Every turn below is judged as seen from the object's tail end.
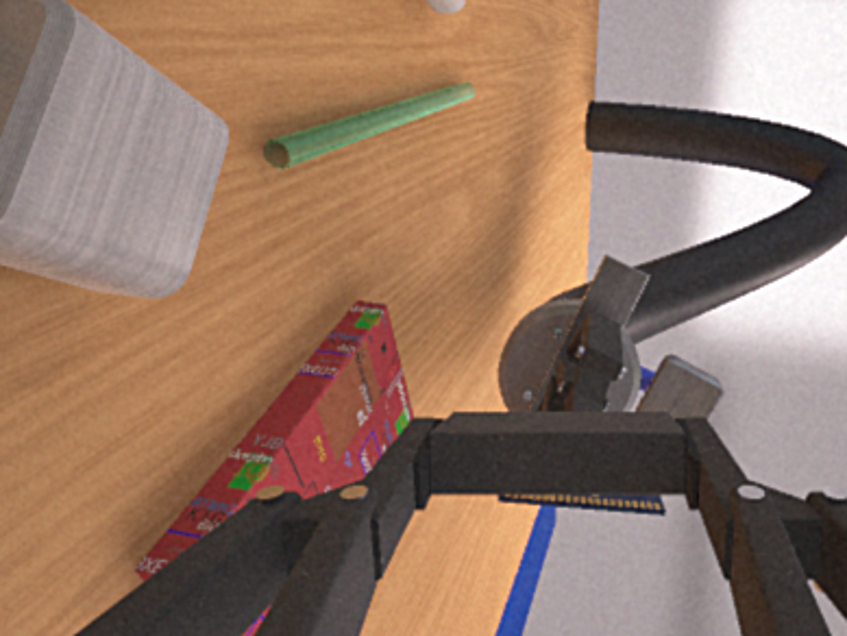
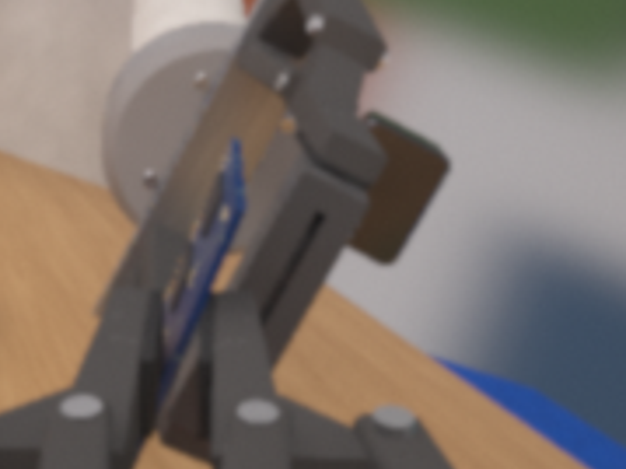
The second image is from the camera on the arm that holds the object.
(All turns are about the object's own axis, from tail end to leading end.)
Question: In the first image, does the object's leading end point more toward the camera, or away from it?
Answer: toward
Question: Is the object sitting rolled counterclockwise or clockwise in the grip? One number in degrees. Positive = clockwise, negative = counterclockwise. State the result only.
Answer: 20.8
